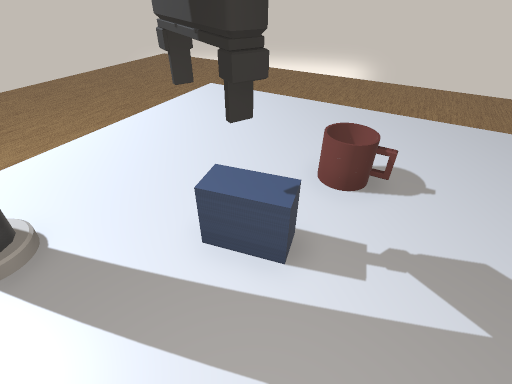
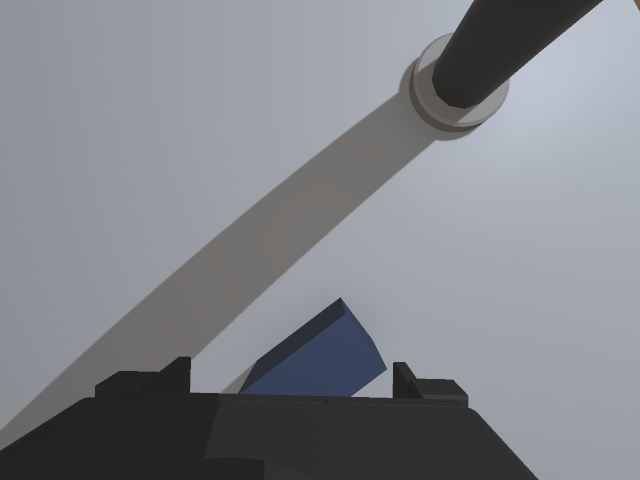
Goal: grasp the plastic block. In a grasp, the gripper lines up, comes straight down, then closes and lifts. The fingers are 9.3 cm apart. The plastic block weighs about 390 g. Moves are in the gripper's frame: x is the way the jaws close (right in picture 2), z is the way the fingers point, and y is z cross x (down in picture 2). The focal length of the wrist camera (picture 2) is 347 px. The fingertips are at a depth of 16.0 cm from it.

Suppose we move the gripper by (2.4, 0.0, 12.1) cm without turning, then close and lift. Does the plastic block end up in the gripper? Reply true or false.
false
